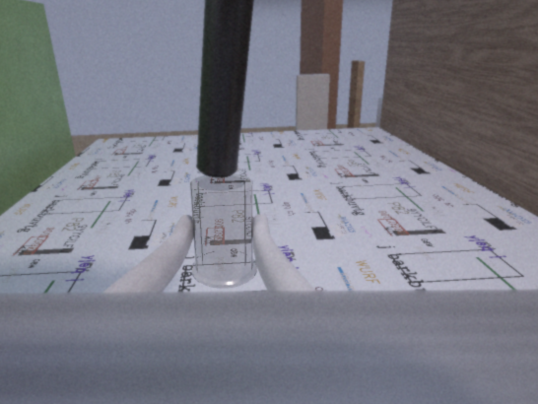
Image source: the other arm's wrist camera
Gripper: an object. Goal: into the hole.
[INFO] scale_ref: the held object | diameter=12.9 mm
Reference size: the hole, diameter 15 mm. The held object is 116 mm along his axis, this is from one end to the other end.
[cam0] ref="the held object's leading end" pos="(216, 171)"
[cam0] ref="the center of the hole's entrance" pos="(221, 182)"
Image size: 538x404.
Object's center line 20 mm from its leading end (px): (221, 107)
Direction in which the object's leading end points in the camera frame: [-0.10, 0.89, 0.44]
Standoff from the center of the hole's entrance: 2.9 mm
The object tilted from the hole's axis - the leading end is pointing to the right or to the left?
Left
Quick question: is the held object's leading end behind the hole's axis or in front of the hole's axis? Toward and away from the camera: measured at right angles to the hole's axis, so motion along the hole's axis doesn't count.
Behind
